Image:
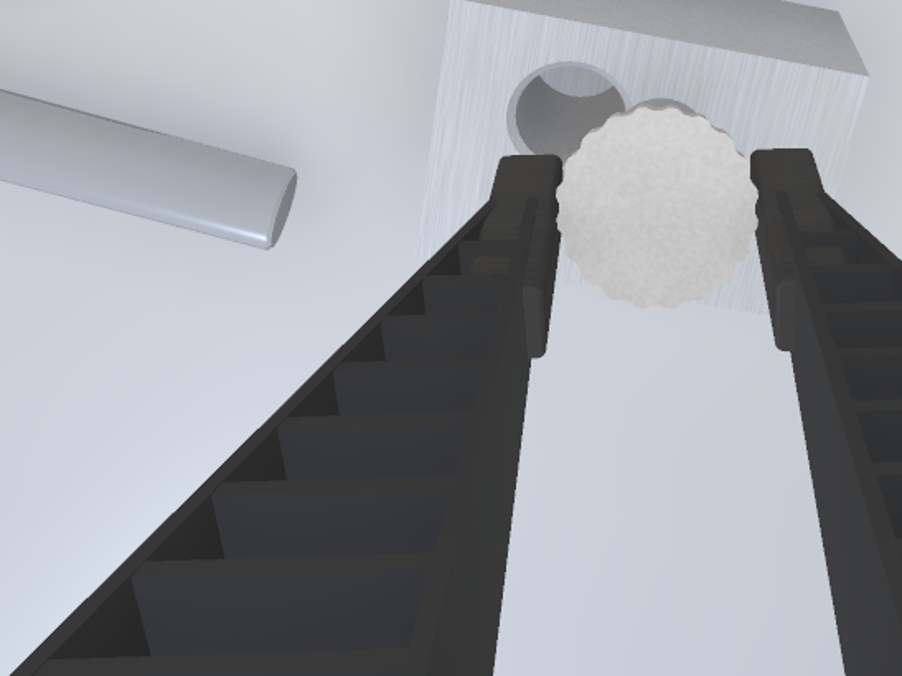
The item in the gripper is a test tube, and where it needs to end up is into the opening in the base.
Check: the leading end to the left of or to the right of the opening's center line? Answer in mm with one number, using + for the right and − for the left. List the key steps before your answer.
Leading end at [660, 148], opening at [570, 121]
Gap along the axis ≈ 8.1 mm
Pushed straight in, it lands at [660, 133]
Its miss has a component of 90.3 px to the right
Scale that way ≈ 4.24 px/mm
Offset = 90.3 / 4.24 = 21.3 mm
Answer: 21.3

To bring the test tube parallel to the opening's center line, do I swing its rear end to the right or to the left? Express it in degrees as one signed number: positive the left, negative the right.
-2

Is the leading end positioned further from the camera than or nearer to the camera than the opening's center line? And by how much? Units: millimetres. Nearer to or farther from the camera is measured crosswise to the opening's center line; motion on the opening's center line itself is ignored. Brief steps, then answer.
Leading end at [660, 148], opening at [570, 121]
Gap along the axis ≈ 8.1 mm
Pushed straight in, it lands at [660, 133]
Its miss has a component of 7.7 px further from the camera
Scale that way ≈ 3.85 px/mm
Offset = 7.7 / 3.85 = 2.0 mm
Answer: further, 2.0 mm

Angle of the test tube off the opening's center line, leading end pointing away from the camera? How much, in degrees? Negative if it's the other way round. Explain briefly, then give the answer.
Leading end at [660, 148]
50 mm back along its center line: [659, 170]
If it were straight, that would be at [664, 260]
The difference has a component of 81.8 px nearer to the camera
At about 4.67 px/mm, that's 81.8 / 4.67 = 17.5 mm
Its rear end leans asin(17.5 / 50) = 20° that way, so its leading end points further from the camera
Answer: 20

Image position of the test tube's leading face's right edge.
[705, 150]

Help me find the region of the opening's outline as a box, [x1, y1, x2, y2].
[514, 69, 626, 170]

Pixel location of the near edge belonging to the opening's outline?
[572, 69]

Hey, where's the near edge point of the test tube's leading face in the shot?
[664, 103]

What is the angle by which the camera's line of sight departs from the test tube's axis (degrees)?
5 degrees
